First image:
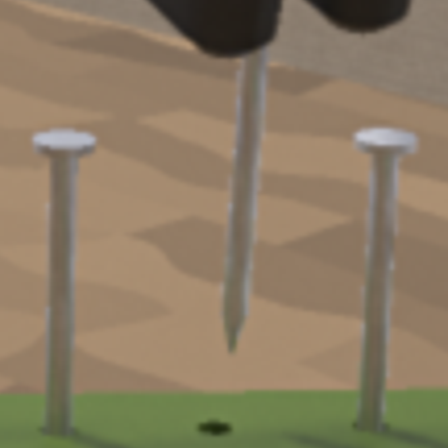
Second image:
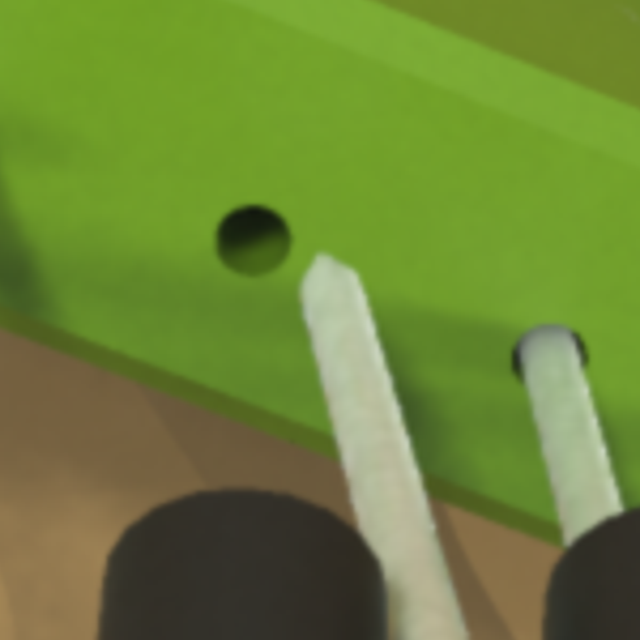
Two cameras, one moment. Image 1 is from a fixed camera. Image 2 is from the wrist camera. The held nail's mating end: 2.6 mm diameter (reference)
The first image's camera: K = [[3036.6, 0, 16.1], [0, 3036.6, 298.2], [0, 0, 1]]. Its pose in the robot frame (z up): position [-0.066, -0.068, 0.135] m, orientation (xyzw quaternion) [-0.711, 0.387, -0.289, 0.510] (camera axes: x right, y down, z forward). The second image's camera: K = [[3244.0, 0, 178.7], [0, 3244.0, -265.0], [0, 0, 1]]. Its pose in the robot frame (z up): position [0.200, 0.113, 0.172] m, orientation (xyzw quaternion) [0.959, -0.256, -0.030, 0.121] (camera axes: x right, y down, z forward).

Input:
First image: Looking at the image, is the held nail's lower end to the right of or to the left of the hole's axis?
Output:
Right
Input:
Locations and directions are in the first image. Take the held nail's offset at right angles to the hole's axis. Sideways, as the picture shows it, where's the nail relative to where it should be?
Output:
Too far right
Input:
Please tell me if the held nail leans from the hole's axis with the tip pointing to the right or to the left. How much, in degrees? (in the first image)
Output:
Left, 2°
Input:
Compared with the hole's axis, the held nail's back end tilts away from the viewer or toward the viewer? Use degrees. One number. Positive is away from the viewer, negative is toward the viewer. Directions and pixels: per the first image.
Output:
3
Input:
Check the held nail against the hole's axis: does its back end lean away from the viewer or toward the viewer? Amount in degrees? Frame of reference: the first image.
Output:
Away, 3°
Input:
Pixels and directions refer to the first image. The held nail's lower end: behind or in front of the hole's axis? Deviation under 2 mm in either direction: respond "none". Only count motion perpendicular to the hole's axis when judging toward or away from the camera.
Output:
Behind
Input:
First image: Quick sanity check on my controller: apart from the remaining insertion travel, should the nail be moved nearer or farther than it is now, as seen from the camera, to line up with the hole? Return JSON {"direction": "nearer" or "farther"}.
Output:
{"direction": "nearer"}
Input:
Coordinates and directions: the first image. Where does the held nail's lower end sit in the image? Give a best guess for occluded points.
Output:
(231, 353)
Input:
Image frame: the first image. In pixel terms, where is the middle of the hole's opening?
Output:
(214, 428)
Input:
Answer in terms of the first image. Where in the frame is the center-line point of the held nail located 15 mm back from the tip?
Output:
(243, 201)
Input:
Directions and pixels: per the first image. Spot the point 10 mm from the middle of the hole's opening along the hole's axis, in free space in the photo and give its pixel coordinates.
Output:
(218, 329)
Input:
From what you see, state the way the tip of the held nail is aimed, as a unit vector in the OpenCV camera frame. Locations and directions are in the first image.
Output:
[-0.06, 0.96, 0.27]
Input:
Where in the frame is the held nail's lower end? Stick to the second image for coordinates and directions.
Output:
(321, 257)
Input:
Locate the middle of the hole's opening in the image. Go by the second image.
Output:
(253, 240)
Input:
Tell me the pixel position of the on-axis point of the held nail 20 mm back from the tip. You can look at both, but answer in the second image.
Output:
(377, 457)
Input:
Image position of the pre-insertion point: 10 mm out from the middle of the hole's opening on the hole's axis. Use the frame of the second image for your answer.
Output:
(259, 333)
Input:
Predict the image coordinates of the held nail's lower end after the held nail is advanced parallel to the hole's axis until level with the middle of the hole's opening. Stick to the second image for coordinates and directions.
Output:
(314, 200)
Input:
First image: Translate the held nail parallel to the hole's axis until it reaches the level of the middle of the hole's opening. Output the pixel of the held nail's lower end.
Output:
(228, 417)
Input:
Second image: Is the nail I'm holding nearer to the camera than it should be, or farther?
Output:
It's nearer than it should be.
